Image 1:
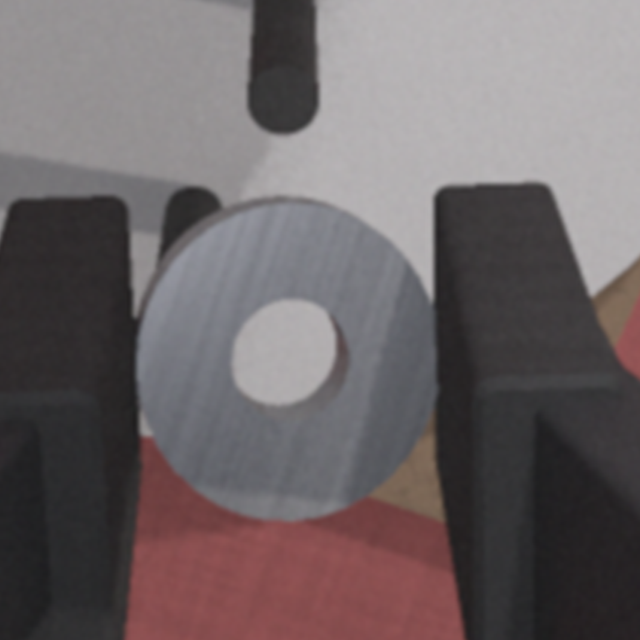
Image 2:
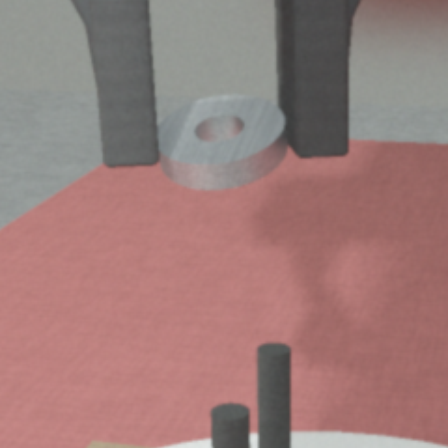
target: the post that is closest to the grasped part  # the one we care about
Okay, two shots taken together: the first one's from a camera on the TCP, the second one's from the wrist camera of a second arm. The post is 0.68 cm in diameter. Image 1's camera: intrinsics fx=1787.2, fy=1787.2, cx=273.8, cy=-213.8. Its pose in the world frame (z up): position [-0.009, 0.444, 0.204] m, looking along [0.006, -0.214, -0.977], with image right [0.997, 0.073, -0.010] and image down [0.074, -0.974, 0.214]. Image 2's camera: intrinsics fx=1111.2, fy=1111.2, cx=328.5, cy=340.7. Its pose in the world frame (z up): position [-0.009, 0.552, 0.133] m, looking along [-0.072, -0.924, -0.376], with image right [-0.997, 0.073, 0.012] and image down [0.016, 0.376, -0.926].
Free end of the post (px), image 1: [283, 101]
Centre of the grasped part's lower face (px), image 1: [279, 345]
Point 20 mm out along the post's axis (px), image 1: [281, 196]
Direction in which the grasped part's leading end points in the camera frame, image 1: [-0.15, 0.11, 0.98]
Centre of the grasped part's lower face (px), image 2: [224, 154]
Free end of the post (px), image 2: [230, 411]
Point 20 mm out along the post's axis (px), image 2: [227, 300]
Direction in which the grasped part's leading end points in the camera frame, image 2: [0.10, 0.74, 0.66]
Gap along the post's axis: 44 mm
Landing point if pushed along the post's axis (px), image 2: [230, 412]
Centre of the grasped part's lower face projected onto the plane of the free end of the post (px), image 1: [282, 95]

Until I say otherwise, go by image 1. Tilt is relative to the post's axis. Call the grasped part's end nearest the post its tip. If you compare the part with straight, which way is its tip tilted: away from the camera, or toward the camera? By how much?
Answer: Away from the camera, 19 degrees

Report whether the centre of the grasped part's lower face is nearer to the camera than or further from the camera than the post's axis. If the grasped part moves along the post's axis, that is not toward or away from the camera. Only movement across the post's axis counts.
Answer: Nearer

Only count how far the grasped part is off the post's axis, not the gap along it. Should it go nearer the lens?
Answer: No

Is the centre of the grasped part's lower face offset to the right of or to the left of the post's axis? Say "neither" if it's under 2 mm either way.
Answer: neither

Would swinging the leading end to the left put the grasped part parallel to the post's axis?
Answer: No

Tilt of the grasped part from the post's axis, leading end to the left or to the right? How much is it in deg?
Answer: Left, 9°

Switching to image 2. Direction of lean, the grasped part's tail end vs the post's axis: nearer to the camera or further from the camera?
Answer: Nearer

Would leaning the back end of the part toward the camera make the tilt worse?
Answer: Yes
